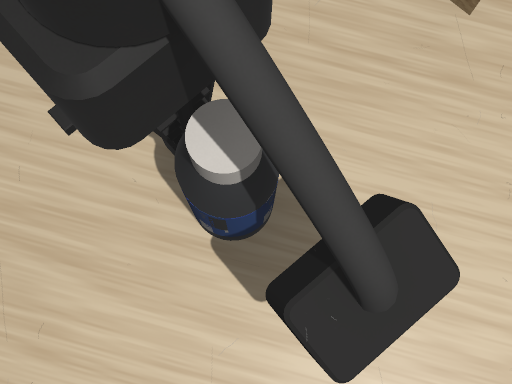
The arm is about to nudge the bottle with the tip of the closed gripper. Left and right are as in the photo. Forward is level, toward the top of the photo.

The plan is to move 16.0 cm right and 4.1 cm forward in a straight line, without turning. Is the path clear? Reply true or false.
false
